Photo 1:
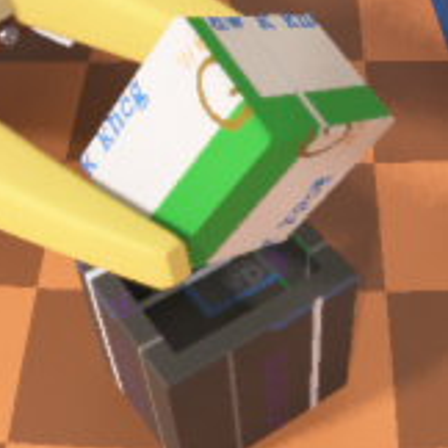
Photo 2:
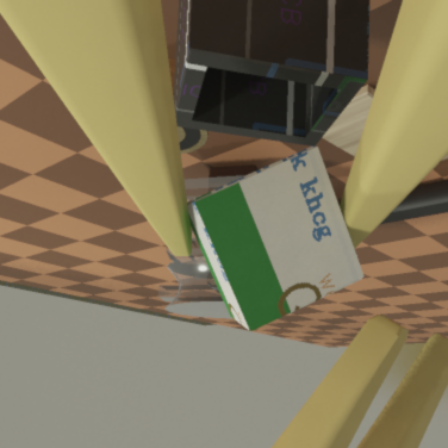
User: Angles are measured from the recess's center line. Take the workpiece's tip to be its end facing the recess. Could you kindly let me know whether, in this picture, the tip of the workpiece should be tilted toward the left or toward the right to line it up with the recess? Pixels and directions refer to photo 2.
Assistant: The tip should be tilted toward the right.

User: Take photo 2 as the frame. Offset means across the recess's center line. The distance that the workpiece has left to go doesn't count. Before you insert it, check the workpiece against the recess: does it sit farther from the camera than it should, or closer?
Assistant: Closer

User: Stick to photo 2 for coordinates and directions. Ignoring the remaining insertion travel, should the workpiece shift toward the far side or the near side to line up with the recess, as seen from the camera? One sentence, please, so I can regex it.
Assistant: It should shift toward the far side.

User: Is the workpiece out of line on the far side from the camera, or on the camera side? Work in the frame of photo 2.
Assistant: On the camera side, 1.6 mm.

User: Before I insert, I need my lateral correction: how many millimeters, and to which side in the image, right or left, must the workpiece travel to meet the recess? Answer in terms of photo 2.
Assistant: 3.3 mm, right

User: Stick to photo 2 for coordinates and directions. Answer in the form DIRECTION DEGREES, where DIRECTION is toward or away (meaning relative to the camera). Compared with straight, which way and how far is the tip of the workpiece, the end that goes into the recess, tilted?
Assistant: toward 23

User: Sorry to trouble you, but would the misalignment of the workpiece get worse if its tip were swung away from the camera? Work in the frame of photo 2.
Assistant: No

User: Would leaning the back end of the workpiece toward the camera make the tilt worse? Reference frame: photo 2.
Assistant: No
